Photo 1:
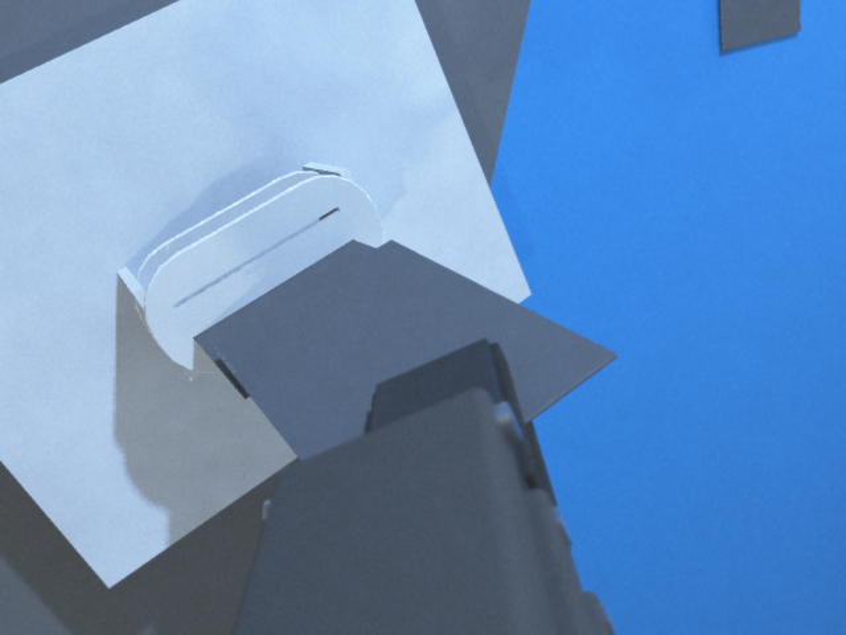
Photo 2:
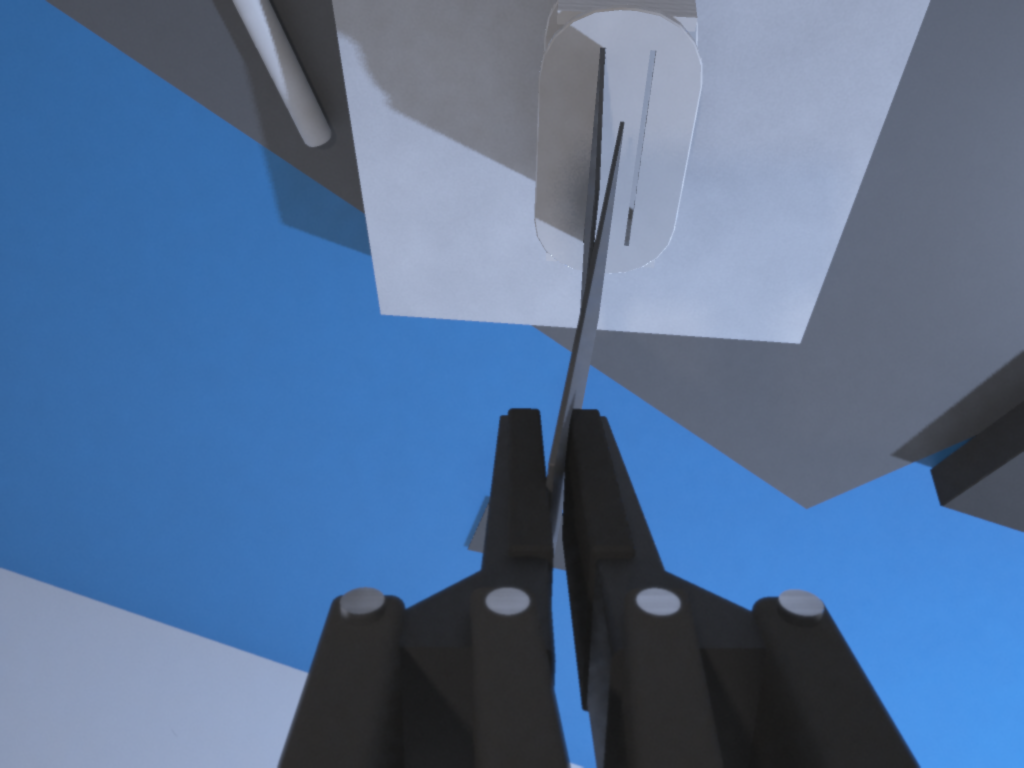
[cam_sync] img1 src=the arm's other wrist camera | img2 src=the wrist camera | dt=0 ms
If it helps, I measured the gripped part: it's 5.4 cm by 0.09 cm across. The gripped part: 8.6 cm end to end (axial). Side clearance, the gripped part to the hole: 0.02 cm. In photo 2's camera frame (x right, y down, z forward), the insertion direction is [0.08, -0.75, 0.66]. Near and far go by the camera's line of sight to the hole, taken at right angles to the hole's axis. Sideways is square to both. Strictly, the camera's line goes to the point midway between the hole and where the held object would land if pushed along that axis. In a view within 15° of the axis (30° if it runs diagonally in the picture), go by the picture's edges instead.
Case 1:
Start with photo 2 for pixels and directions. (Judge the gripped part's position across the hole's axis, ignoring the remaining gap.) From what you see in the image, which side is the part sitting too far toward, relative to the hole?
The left

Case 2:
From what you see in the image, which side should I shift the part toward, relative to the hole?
The right

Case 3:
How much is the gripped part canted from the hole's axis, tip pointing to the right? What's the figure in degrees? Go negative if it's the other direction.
6

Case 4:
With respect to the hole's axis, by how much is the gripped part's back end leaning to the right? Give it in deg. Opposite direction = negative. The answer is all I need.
-6

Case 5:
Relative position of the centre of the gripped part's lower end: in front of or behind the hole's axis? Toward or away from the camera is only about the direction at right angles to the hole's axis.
behind

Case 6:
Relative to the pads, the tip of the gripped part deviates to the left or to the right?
right

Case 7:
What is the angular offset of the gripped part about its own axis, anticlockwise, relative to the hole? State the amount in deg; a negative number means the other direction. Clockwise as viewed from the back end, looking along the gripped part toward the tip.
-1

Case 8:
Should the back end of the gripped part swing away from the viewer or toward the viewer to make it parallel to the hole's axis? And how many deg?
away, 1°

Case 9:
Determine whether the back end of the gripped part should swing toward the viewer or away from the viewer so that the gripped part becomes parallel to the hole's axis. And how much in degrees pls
away, 1°
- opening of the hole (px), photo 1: (259, 256)
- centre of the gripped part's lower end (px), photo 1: (305, 292)
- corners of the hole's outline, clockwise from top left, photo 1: (175, 303), (335, 208), (337, 212), (177, 307)
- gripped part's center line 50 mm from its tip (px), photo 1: (397, 363)
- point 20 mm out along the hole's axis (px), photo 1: (280, 268)
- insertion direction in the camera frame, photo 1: [-0.47, -0.23, 0.86]
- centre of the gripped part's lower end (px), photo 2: (608, 229)
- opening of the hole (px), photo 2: (638, 157)
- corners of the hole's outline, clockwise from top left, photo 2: (649, 54), (655, 54), (629, 243), (624, 242)
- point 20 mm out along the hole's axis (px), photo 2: (639, 208)
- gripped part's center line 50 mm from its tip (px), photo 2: (575, 395)
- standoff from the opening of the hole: 27 mm
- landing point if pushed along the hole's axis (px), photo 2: (610, 160)
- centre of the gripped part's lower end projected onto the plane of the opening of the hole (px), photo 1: (274, 273)
